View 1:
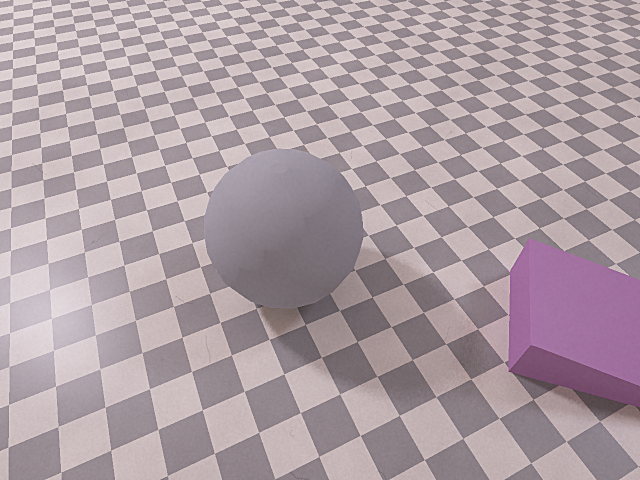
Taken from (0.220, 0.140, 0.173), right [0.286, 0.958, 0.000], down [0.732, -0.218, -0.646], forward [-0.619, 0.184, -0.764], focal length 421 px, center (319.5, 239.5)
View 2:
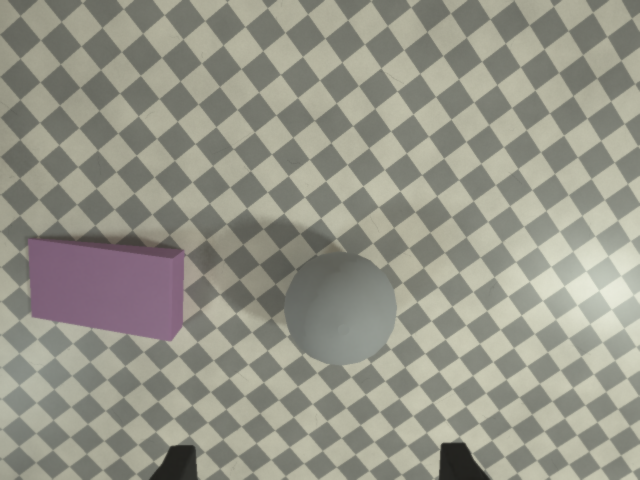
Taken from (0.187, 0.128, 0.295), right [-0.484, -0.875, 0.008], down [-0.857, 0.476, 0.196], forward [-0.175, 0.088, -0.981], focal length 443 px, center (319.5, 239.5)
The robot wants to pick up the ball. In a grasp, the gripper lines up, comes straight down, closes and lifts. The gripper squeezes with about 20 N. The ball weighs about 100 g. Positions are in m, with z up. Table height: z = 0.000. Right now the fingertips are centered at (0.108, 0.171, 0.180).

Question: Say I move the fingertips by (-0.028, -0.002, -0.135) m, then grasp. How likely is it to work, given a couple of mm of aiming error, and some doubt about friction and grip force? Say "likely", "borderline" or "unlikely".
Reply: borderline
